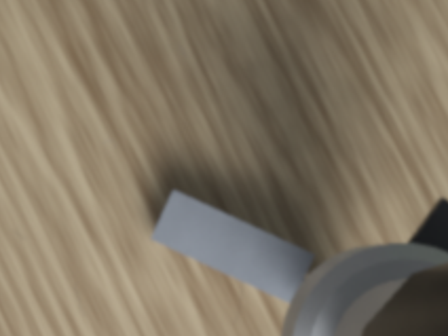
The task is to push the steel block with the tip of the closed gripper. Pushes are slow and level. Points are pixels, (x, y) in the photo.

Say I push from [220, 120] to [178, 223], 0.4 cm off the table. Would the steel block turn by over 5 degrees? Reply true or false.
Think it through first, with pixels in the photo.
In the photo, it goes mostly down.
The center of mass is at [231, 247].
The push's line passes left of the center of mass.
Pushing down, left of the center of mass, turns it counterclockwise.
Answer: true
